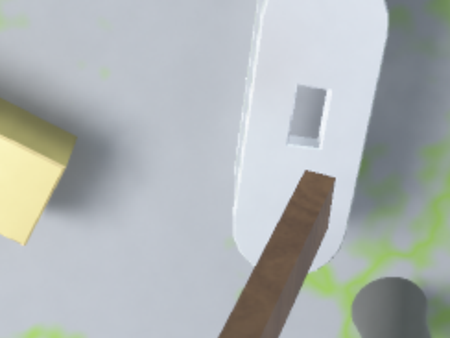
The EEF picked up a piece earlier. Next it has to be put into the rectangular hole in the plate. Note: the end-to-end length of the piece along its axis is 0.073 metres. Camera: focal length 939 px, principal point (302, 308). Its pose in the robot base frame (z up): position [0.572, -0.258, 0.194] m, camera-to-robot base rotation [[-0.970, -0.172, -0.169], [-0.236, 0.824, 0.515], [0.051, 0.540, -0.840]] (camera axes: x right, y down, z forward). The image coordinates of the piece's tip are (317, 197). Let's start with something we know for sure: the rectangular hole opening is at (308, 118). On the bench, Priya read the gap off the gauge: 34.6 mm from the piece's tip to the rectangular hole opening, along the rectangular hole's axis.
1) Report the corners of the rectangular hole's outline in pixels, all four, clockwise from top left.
(297, 86), (330, 90), (319, 148), (287, 144)
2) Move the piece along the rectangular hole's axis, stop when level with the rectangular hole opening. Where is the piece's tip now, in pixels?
(307, 127)
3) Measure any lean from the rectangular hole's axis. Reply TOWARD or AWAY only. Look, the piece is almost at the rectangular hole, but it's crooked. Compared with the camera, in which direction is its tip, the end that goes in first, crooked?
TOWARD
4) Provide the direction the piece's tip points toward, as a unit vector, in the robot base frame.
[-0.28, -0.24, -0.93]
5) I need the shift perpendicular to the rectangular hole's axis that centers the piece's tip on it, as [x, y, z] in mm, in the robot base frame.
[0.2, -2.1, 0.0]
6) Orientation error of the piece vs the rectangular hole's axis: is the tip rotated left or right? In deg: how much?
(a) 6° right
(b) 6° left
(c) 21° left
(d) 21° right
d
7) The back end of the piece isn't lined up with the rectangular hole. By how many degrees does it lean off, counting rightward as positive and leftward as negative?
-21°
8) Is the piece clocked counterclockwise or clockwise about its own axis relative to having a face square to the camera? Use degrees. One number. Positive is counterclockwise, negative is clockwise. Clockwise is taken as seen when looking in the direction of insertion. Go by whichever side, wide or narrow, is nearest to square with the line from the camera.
14
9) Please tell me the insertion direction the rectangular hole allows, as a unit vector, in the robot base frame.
[0.00, 0.00, -1.00]
